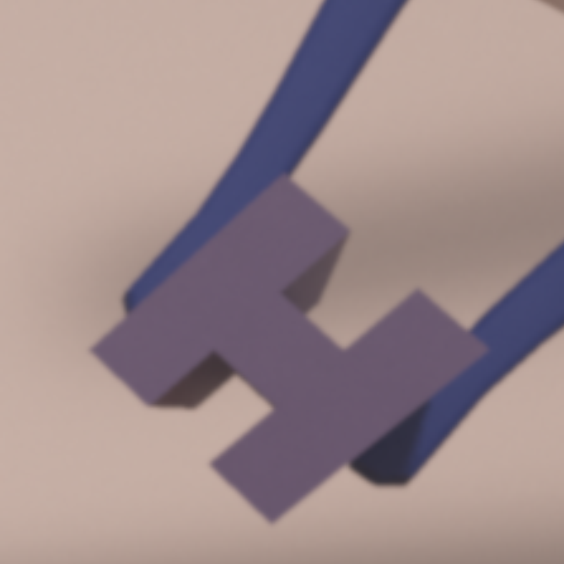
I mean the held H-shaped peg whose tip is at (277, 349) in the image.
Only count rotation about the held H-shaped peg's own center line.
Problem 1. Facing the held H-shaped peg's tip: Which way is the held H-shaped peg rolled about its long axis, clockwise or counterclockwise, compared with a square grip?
clockwise
